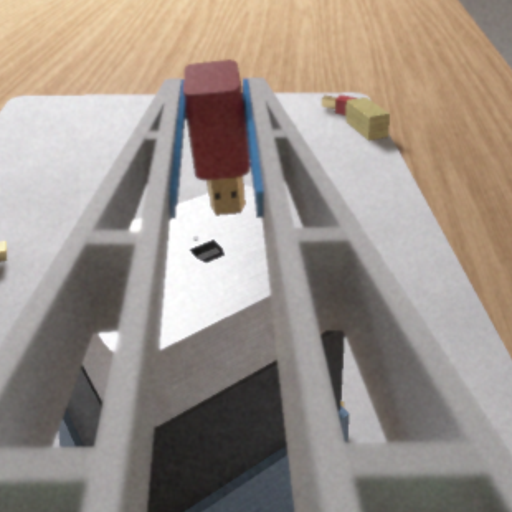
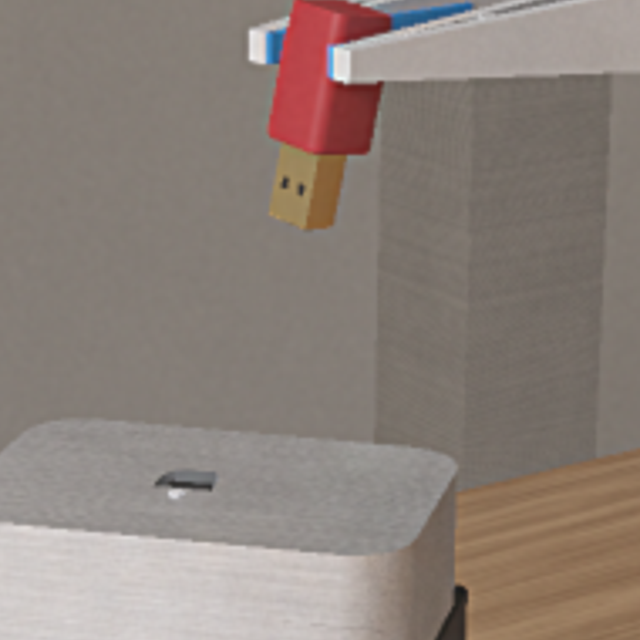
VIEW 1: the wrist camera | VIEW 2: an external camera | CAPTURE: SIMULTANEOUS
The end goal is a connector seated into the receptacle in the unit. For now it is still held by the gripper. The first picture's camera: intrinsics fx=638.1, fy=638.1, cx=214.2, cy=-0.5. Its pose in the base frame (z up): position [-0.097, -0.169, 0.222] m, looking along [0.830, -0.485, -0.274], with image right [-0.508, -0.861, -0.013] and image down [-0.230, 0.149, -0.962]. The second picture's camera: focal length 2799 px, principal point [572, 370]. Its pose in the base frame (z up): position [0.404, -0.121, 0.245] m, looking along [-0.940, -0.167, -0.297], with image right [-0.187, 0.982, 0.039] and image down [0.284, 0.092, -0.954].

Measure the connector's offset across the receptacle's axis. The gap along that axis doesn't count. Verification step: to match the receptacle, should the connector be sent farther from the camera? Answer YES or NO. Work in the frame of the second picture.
NO
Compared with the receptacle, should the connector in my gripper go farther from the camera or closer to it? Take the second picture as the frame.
It should go closer to the camera.
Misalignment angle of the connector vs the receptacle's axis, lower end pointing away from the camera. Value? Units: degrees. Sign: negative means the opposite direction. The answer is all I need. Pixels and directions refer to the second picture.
-1.2
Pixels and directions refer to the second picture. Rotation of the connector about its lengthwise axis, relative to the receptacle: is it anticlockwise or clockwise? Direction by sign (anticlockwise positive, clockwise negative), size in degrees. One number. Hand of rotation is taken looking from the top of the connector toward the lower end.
-32.1
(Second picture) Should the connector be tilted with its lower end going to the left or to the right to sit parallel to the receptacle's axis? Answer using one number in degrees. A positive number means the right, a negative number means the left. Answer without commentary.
9.8
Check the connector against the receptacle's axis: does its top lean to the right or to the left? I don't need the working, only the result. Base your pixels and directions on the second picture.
right
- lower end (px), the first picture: [228, 204]
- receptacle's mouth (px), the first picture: [208, 251]
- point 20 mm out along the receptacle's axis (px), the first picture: [207, 188]
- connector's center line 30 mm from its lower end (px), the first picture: [212, 89]
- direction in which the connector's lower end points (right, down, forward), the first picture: [0.11, 0.91, 0.40]
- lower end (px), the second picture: [303, 222]
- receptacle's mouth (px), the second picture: [189, 479]
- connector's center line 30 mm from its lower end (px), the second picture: [340, 27]
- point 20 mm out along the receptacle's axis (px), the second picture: [189, 348]
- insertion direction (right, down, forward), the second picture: [-0.04, 0.95, 0.30]
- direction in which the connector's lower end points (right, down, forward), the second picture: [-0.21, 0.95, 0.25]
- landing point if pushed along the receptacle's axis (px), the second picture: [301, 431]
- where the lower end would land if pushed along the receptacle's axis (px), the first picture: [229, 326]
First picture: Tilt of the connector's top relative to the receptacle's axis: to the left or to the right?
left
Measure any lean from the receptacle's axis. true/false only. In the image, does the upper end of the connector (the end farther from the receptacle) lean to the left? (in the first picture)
true
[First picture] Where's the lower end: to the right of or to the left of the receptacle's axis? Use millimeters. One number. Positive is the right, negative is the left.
5.0
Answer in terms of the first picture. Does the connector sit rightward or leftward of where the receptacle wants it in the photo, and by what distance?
Rightward, 5.0 mm
